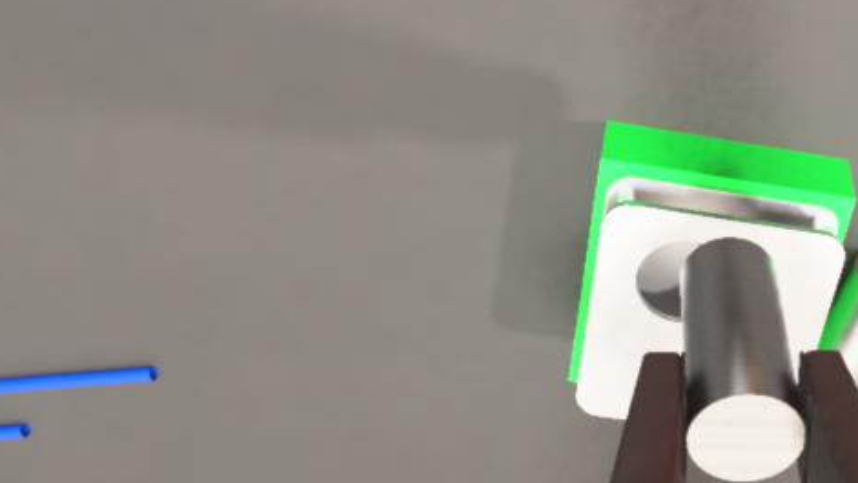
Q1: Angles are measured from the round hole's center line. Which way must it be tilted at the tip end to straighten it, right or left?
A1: right
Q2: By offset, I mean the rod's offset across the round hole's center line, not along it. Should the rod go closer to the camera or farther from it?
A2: Farther
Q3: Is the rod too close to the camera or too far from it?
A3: Too close
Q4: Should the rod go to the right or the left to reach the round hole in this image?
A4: The left
